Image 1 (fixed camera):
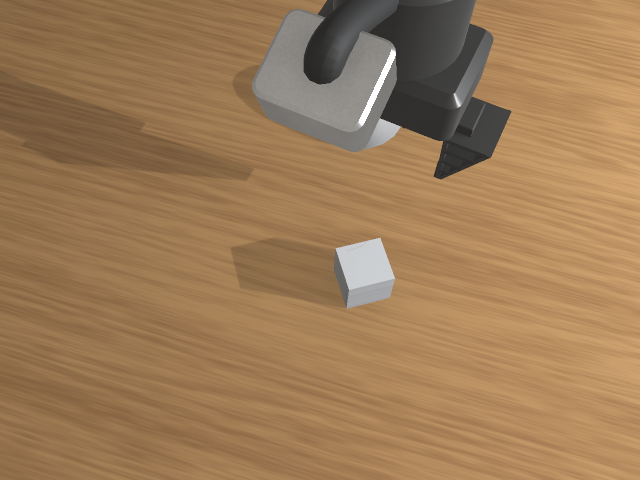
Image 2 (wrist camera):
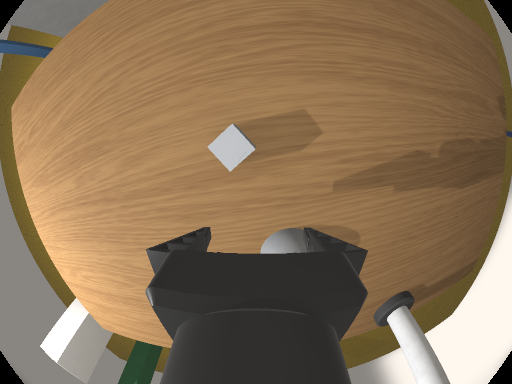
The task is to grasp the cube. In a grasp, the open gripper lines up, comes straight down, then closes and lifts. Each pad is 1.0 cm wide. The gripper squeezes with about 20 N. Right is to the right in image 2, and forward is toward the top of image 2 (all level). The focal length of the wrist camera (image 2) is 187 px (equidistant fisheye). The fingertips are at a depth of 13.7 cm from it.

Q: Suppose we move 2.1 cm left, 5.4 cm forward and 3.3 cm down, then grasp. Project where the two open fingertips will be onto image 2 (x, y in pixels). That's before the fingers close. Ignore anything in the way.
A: [191, 155] and [274, 154]

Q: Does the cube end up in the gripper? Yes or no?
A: Yes
